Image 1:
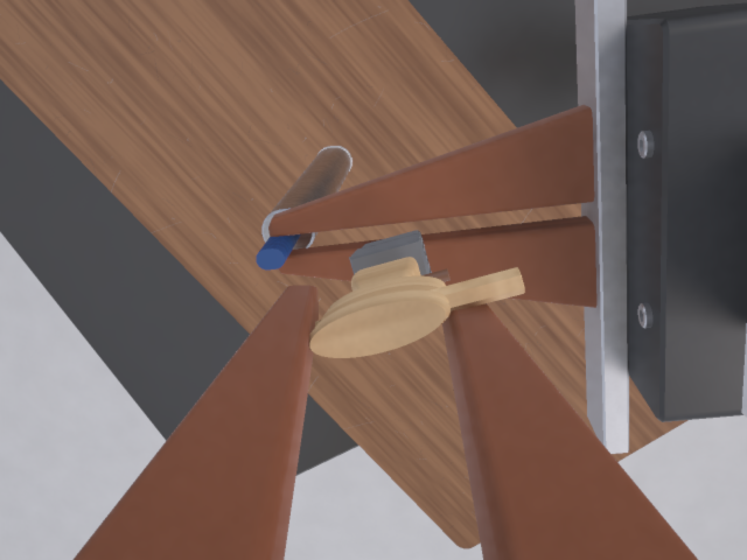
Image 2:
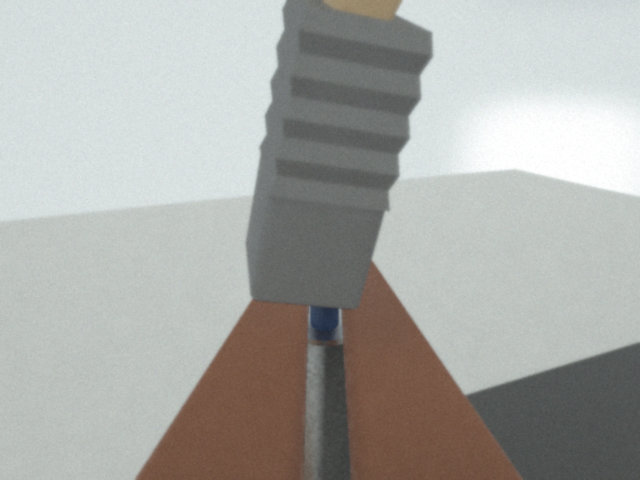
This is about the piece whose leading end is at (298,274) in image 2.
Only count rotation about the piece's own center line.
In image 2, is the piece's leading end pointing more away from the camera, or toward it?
away
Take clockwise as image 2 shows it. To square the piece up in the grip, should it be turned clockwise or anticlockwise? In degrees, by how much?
16° clockwise
